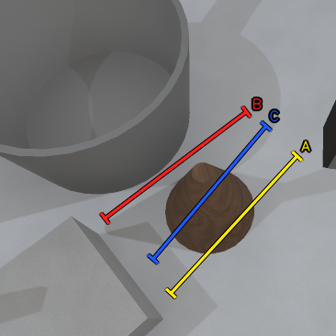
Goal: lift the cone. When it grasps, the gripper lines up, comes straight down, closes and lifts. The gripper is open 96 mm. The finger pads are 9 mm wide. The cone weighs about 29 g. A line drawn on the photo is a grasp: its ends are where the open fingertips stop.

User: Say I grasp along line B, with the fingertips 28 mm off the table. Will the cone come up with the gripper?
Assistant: No
